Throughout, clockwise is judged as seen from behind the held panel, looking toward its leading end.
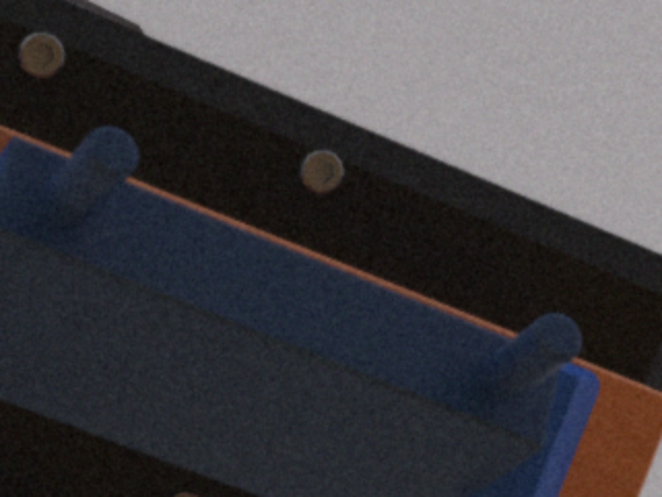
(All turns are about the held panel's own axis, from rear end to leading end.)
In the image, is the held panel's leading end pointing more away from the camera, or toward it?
toward
